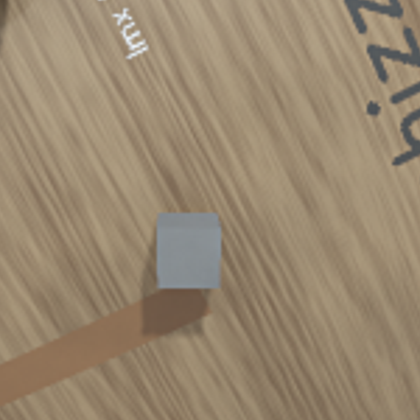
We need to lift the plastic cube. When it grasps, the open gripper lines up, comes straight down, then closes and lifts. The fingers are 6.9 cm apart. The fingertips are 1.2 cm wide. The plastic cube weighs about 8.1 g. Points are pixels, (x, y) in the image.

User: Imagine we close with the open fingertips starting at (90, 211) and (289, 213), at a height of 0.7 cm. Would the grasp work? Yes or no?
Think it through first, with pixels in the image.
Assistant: Way in: clear.
The fingers overlap it by 1.4 cm from their tips.
Width at the pads: 2.0 cm
Once gripped, the pads press on it head-on.
Weight: about 8.1 g
Center of mass: (188, 249), 1.0 cm horizontally from the middle of where it's gripped
The pads can hold that.
Answer: Yes
